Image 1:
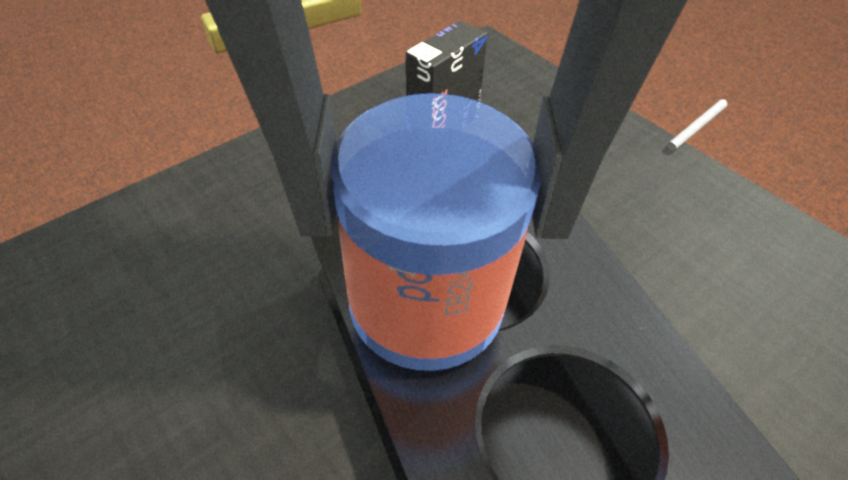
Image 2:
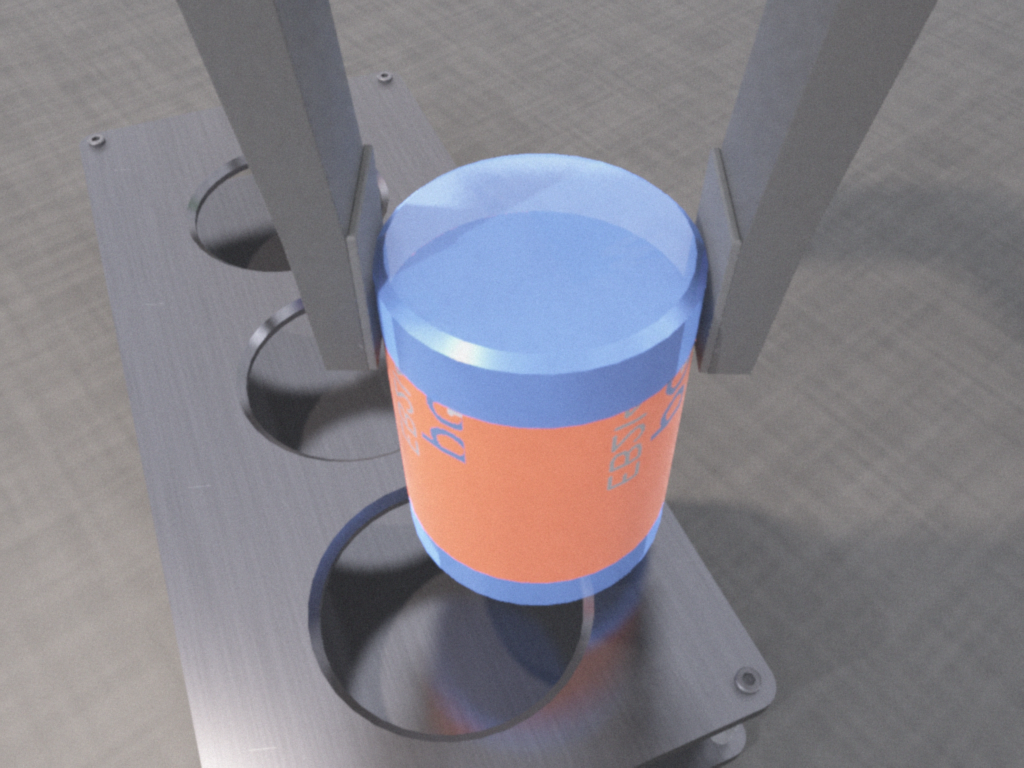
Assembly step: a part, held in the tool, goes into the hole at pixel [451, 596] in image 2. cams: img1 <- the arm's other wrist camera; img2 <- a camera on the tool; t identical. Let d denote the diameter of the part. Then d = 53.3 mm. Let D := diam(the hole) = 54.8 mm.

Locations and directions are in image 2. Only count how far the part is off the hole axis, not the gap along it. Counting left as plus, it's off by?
-18 mm

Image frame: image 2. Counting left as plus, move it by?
18 mm

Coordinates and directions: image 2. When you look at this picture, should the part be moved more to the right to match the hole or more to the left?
left

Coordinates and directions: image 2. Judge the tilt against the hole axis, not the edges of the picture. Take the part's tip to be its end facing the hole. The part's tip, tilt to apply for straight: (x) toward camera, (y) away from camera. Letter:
y

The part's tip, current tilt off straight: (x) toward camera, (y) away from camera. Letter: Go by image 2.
x

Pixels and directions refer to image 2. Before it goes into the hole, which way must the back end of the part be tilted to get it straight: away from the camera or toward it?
The back end must be tilted 3° toward the camera.

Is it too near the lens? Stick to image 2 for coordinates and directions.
No
